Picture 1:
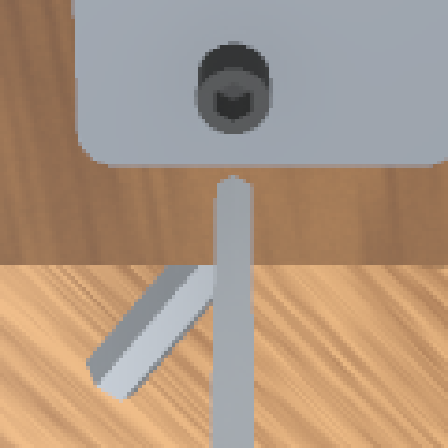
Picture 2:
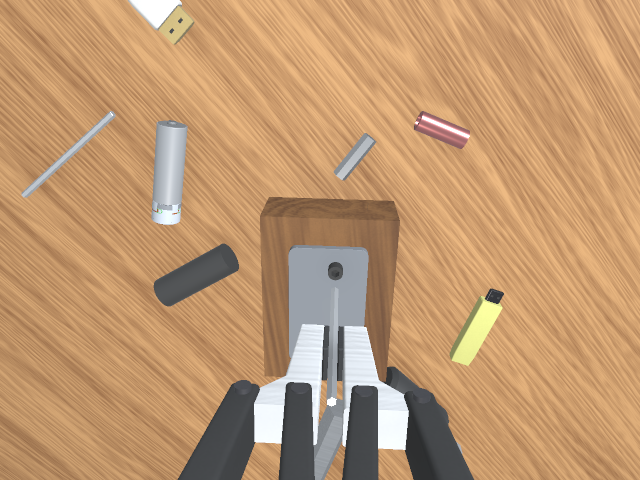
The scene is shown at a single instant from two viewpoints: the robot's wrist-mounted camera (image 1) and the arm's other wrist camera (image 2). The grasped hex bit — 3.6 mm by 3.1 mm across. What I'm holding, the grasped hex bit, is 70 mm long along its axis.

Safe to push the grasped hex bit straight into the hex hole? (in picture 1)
Yes. It's lined up and straight, so push it straight in.
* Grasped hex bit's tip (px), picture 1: [233, 191]
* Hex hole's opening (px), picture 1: [233, 101]
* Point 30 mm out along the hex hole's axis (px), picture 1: [233, 281]
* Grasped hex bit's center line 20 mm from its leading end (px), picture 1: [233, 326]
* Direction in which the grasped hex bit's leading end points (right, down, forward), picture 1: [0.00, -0.36, 0.93]
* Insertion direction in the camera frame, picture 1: [0.00, -0.36, 0.93]
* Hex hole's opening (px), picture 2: [335, 273]
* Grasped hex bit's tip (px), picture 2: [334, 290]
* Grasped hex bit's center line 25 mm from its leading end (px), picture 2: [333, 321]
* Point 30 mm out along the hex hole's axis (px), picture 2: [334, 306]
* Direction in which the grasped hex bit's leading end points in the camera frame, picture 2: [0.04, -0.38, 0.92]
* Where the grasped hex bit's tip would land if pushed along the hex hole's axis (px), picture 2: [335, 273]
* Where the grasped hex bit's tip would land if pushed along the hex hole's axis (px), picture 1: [233, 102]
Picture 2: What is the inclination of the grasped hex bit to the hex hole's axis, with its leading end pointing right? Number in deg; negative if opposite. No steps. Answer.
0
